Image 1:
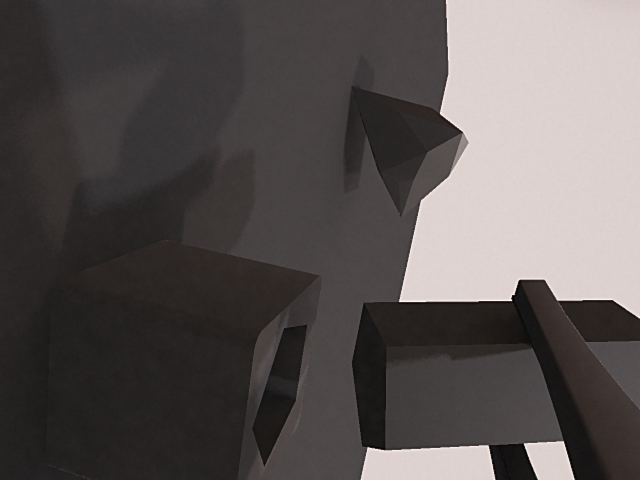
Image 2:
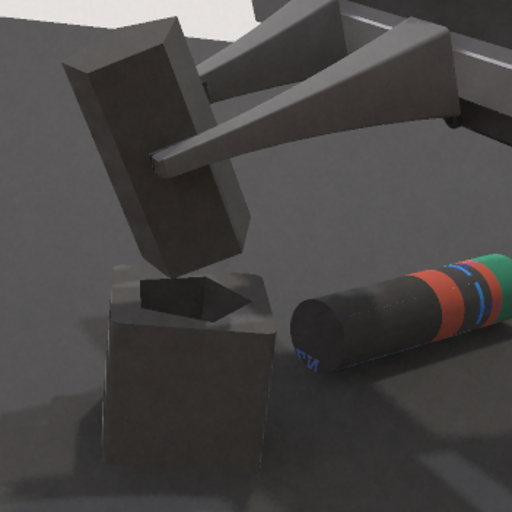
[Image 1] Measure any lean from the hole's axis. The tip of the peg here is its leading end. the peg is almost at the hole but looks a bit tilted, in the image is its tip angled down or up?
its tip is angled down.
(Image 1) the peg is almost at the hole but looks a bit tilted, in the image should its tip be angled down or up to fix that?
its tip should be angled up.
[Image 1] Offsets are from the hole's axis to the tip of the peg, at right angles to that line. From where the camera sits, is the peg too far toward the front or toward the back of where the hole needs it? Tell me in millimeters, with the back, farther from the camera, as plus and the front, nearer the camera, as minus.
-3.3 mm
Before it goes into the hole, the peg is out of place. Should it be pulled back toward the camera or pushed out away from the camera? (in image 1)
Pushed out
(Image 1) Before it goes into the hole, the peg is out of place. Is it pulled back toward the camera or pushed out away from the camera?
Pulled back
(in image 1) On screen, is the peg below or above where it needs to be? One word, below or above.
above
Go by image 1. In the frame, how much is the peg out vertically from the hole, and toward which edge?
5.4 mm, toward the top edge
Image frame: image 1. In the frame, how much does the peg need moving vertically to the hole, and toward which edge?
5.4 mm, toward the bottom edge
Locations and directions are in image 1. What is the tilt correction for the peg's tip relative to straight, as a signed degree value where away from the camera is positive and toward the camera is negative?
+20°
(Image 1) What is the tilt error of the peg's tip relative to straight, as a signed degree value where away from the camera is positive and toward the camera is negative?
-20°
